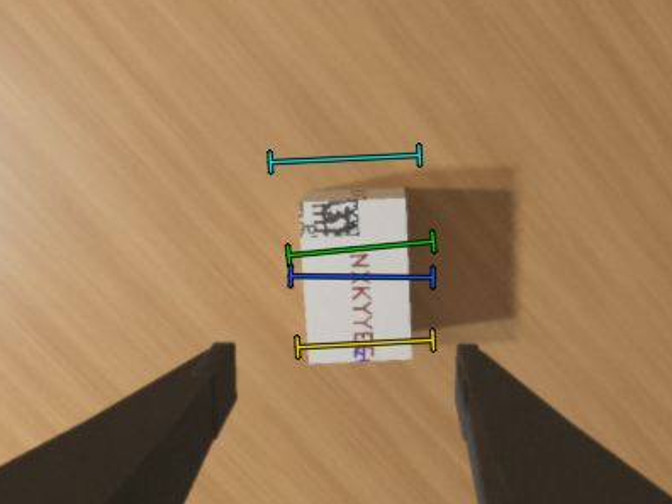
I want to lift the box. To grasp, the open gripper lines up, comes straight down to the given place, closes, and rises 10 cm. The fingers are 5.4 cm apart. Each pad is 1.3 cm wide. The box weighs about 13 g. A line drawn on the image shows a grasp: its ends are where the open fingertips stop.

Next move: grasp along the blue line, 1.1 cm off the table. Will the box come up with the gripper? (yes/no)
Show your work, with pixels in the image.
Open fingertips: (290, 276) and (433, 277)
Way in: clear.
The fingers overlap it by 1.1 cm from their tips.
Width at the pads: 3.7 cm
Once gripped, the pads press on it head-on.
Weight: about 13 g
Center of mass: (358, 272), 0.1 cm horizontally from the middle of where it's gripped
The pads can hold that.
Answer: yes
